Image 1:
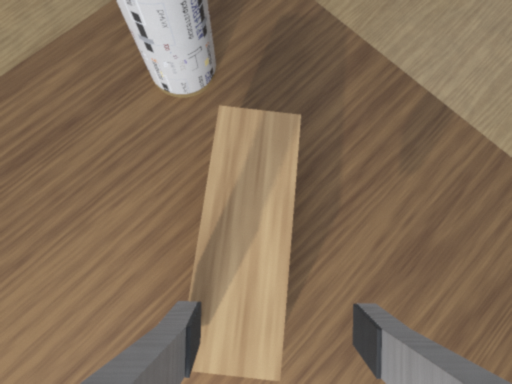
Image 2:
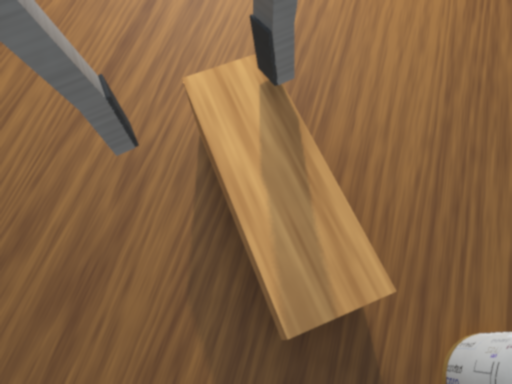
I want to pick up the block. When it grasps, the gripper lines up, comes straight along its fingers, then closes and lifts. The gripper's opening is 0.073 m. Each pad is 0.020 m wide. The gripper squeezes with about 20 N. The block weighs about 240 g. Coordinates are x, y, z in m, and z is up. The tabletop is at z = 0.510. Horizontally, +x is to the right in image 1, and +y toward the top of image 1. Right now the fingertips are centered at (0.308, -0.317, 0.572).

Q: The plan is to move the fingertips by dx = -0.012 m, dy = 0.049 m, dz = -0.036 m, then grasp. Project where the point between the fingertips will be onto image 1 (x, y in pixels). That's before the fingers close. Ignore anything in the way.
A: (250, 231)

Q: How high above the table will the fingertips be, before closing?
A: 0.026 m

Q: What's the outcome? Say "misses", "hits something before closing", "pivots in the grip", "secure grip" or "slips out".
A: secure grip
